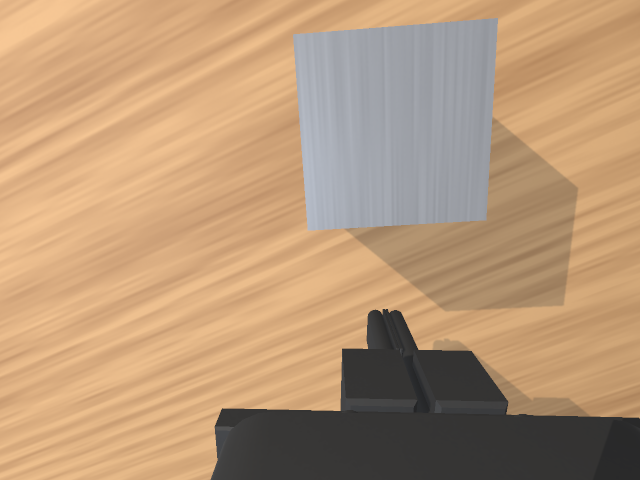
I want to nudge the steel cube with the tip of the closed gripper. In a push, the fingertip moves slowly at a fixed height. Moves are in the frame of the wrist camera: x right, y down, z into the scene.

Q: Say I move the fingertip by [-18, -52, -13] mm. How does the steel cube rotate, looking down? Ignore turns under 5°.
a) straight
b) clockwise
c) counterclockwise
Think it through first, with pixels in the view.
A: The push goes from [383, 327] to [337, 184].
In the view, it goes mostly up.
The center of mass is at [380, 137].
The push's line passes left of the center of mass.
Pushing up, left of the center of mass, turns it clockwise.
Answer: b
